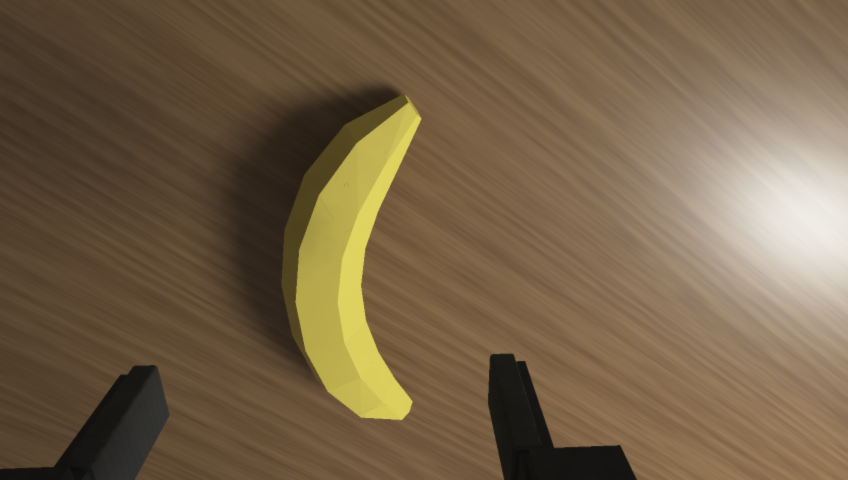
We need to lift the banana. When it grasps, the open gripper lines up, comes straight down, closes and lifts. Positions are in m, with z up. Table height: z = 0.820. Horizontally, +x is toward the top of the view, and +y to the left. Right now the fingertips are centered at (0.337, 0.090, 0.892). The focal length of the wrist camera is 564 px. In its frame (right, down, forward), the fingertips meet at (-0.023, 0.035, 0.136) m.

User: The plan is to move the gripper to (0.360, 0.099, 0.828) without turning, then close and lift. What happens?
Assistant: It's held firmly, and lifts cleanly.

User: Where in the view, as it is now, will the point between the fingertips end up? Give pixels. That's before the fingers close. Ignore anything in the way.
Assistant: (319, 202)

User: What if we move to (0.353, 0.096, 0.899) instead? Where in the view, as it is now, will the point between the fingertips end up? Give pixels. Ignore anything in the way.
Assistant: (294, 346)

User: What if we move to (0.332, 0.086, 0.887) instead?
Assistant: (348, 386)

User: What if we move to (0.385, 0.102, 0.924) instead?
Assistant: (208, 267)

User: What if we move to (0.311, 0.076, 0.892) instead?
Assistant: (391, 461)

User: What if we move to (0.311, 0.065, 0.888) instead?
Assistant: (433, 450)
